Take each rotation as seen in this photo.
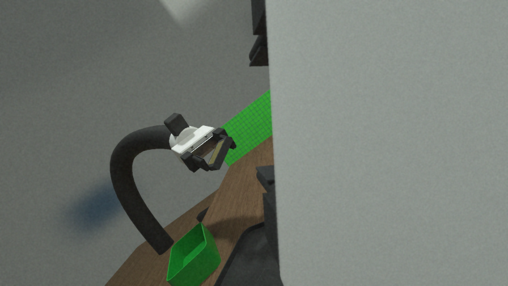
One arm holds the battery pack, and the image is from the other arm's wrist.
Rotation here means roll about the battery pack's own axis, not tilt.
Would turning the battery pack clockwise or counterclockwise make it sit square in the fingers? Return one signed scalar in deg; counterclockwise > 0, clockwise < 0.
-25

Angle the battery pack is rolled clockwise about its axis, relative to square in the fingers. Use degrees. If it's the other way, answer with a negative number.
-25
